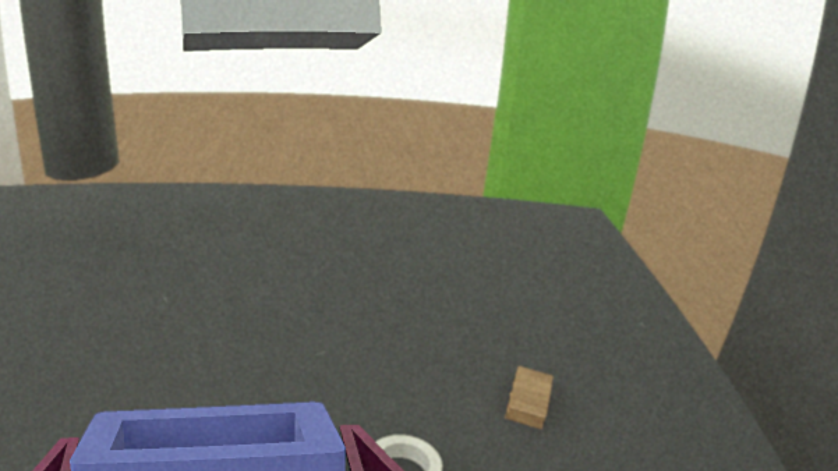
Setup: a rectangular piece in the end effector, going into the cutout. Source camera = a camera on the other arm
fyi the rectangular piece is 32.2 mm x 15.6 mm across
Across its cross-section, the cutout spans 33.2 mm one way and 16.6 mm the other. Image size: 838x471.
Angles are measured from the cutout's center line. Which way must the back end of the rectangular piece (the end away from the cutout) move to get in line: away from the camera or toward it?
Away from the camera
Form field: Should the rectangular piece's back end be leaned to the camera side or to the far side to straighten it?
The back end should be leaned 2° to the far side.
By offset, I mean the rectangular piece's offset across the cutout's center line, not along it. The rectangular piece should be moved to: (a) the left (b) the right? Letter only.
a
